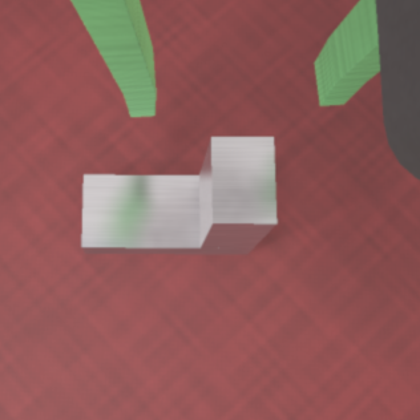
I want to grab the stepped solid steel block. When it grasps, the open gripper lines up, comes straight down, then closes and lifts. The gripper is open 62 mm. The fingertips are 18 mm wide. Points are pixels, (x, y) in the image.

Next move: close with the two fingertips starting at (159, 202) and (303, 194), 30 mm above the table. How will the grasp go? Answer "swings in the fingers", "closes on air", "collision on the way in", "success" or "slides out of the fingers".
success
